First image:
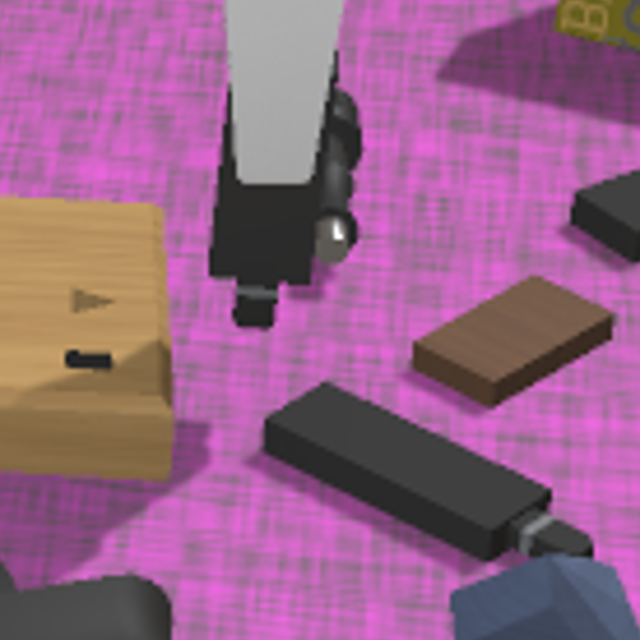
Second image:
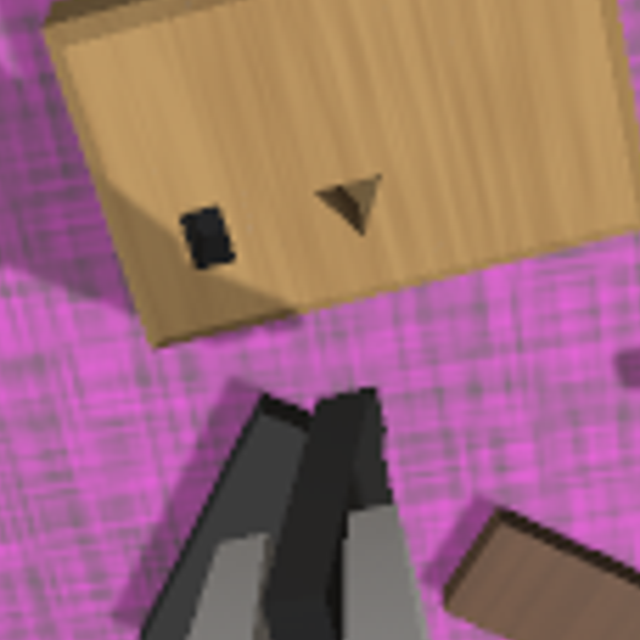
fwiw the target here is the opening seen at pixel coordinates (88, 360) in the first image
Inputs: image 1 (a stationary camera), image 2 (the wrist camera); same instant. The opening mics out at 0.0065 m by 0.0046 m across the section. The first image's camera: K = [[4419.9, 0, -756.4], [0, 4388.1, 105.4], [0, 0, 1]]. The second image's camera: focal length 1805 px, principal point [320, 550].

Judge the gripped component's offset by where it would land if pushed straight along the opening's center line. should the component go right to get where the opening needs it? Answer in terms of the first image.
no

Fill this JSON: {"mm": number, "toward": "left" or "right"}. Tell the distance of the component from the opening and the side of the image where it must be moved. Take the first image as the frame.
{"mm": 22, "toward": "left"}

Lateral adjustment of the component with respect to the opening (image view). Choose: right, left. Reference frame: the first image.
Left

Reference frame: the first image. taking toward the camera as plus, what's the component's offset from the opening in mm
-13 mm

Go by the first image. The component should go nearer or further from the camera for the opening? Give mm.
Nearer, 13 mm.

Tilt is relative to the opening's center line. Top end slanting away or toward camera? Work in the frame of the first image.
toward

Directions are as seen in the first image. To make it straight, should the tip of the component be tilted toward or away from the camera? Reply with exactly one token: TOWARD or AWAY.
TOWARD
